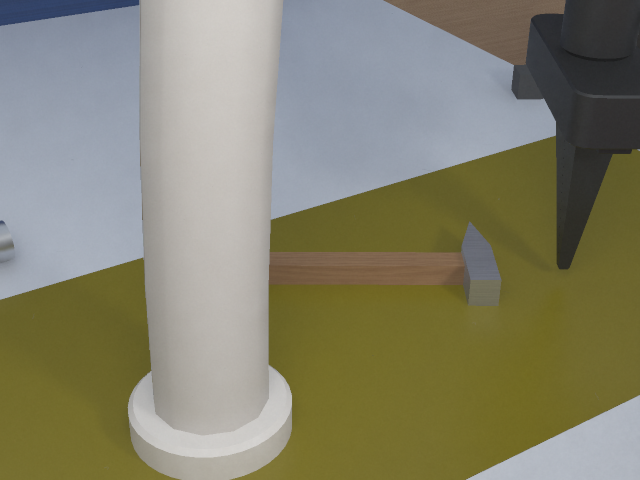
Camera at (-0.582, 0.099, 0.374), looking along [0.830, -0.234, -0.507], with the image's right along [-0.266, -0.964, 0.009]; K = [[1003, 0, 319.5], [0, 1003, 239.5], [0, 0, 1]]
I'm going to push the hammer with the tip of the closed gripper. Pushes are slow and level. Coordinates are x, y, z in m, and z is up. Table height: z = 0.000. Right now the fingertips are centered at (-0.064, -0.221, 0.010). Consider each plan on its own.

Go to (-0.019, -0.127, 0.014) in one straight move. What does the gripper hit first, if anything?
The hammer

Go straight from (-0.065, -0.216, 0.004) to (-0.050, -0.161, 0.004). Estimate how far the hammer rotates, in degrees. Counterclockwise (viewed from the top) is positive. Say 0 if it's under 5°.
0

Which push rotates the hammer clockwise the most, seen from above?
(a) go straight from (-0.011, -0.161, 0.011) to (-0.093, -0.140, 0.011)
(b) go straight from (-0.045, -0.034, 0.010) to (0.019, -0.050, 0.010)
(b)

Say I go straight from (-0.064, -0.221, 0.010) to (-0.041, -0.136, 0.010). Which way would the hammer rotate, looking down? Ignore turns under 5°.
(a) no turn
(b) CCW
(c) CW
a

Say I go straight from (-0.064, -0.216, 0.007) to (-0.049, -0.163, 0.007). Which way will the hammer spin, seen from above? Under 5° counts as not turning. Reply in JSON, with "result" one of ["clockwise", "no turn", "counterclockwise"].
{"result": "no turn"}

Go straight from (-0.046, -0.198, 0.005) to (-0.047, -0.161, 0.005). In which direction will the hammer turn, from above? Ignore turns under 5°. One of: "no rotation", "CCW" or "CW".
no rotation

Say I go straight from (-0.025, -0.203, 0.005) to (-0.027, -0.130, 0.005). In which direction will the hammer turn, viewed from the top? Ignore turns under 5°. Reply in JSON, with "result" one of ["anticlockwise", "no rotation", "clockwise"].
{"result": "anticlockwise"}

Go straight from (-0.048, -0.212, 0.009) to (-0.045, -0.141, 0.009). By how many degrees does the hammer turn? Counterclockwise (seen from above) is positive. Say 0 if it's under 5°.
0
